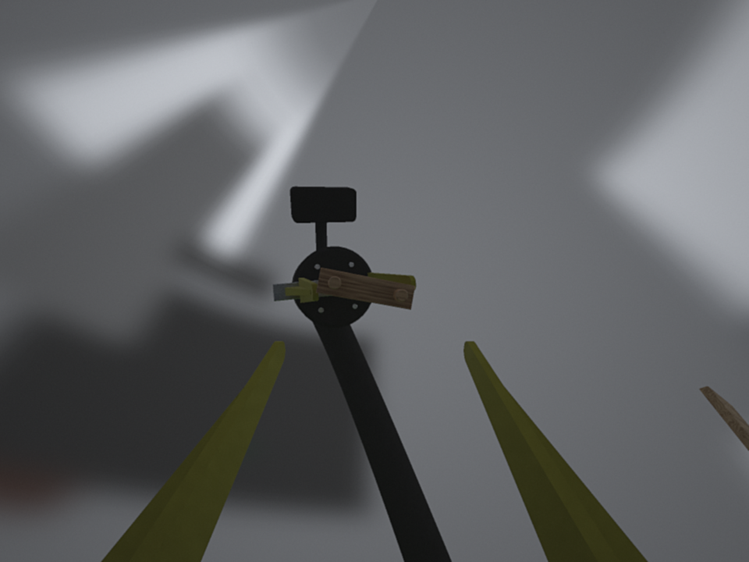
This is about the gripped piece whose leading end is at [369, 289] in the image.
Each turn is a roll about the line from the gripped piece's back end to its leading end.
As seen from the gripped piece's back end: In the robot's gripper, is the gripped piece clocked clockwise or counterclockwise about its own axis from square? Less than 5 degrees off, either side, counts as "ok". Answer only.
Counterclockwise

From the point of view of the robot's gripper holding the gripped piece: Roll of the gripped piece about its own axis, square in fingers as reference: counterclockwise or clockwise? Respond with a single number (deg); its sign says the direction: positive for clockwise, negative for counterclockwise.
-16

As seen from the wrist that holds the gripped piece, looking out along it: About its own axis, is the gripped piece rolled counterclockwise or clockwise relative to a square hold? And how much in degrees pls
Counterclockwise, 16 degrees
